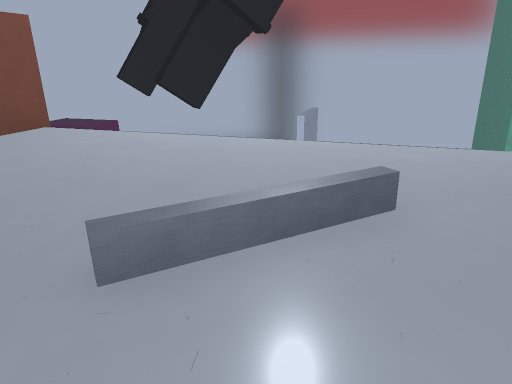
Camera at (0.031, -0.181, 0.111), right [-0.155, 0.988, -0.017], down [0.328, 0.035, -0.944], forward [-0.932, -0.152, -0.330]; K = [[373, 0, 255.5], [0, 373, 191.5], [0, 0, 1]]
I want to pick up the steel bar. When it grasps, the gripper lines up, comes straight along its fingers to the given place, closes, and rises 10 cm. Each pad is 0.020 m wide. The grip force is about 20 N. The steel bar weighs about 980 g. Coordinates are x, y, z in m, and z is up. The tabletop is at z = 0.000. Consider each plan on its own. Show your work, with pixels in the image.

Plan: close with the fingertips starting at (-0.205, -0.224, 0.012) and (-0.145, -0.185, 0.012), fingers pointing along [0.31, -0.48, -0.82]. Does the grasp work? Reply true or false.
Open fingertips: (251, 212) and (305, 259)
Their height above the table: 0.012 m
Way in: clear.
The fingers overlap it by 0.030 m from their tips.
Width at the pads: 0.018 m
Once gripped, the pads press on it head-on.
Weight: about 980 g
Center of mass: (268, 214)
The pads can hold that.
Answer: true

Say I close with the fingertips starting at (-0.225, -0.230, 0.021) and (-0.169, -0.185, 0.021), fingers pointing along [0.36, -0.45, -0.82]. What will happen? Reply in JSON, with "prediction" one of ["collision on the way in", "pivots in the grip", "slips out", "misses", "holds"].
Open fingertips: (247, 190) and (306, 224)
Their height above the table: 0.021 m
Way in: clear.
The fingers overlap it by 0.020 m from their tips.
Width at the pads: 0.019 m
Once gripped, the pads press on it head-on.
Weight: about 980 g
Center of mass: (268, 214)
The pads can hold that.
Answer: {"prediction": "holds"}

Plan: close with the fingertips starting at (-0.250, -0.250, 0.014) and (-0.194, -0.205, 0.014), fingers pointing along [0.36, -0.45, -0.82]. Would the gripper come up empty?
Open fingertips: (228, 187) and (276, 216)
Their height above the table: 0.014 m
Way in: a finger hits the steel bar at (311, 189).
Answer: Yes.

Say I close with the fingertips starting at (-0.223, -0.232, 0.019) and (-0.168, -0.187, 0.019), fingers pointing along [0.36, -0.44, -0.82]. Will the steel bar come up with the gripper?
Open fingertips: (243, 193) and (303, 228)
Their height above the table: 0.019 m
Way in: clear.
The fingers overlap it by 0.022 m from their tips.
Width at the pads: 0.019 m
Once gripped, the pads press on it head-on.
Weight: about 980 g
Center of mass: (268, 214)
The pads can hold that.
Answer: Yes.
